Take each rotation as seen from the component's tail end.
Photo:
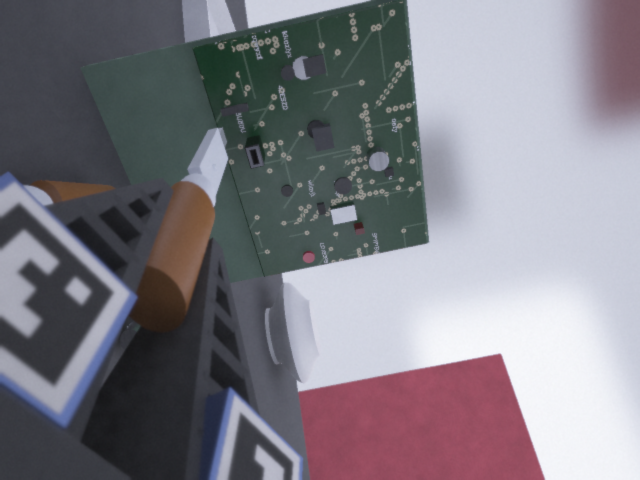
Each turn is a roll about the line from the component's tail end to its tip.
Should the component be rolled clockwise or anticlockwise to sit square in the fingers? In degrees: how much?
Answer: 19° anticlockwise
